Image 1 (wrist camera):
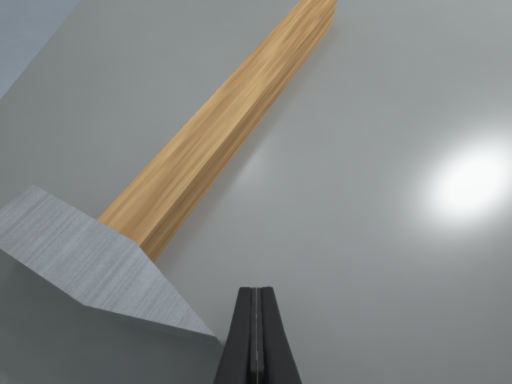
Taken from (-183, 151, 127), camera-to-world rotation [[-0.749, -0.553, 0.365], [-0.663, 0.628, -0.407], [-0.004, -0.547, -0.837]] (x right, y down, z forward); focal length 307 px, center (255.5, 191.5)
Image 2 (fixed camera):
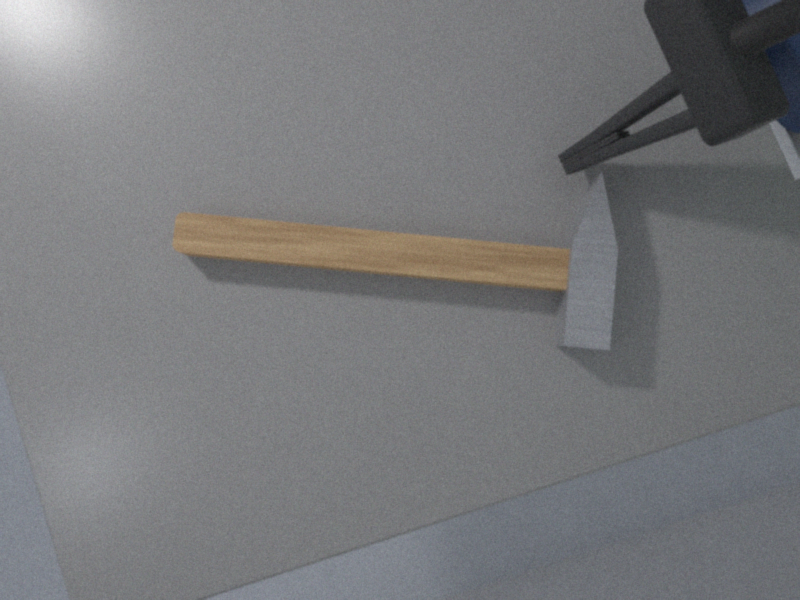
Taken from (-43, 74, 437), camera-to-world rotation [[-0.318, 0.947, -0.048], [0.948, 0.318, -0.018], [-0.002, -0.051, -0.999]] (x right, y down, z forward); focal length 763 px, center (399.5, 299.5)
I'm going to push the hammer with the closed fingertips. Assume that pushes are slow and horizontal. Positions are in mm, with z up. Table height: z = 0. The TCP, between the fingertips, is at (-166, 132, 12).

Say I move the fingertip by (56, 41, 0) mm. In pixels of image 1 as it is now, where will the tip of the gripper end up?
(68, 290)

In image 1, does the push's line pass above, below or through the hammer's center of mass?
Below it

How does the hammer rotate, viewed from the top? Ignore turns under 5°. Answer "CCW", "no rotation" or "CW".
CW

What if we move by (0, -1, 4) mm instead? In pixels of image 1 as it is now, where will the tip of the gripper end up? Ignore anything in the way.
(259, 303)
